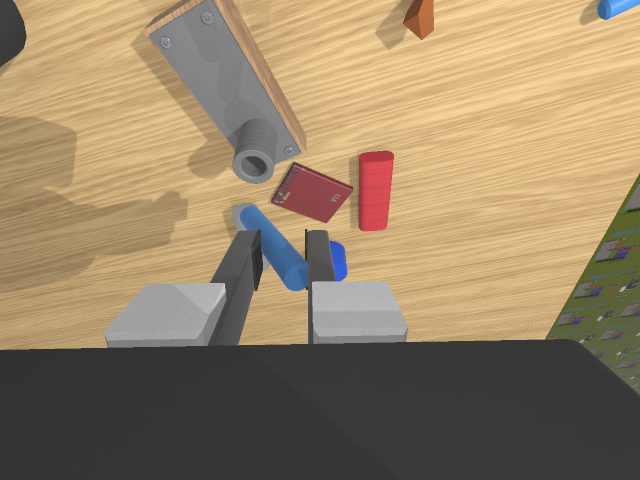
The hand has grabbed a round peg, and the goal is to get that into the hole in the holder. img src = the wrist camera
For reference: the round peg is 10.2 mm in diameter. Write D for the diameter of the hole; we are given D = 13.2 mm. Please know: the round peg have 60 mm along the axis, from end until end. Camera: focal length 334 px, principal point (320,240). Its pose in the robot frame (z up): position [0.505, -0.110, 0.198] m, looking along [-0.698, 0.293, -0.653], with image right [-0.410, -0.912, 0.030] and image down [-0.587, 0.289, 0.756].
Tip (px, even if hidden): (250,215)
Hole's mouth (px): (253,168)
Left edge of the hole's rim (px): (240,165)
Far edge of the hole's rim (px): (251,177)
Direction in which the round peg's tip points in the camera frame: [-0.43, -0.39, 0.81]
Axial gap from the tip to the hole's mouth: 35.6 mm
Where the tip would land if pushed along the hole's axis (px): (257,168)
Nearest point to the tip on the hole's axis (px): (245,215)
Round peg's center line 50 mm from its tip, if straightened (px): (235,313)
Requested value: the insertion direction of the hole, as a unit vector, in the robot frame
[0.00, 0.00, -1.00]
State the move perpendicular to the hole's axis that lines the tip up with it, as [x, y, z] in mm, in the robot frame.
[0.9, 1.9, 0.0]
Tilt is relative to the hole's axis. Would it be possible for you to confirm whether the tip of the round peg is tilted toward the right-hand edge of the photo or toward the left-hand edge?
It is tilted toward the left-hand edge.
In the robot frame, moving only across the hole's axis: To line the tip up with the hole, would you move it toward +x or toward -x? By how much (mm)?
+x, 0.9 mm
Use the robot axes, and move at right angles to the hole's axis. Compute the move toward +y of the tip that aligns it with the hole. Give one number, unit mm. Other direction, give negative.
1.9
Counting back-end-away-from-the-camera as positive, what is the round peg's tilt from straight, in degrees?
-29 degrees
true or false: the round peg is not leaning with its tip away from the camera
false
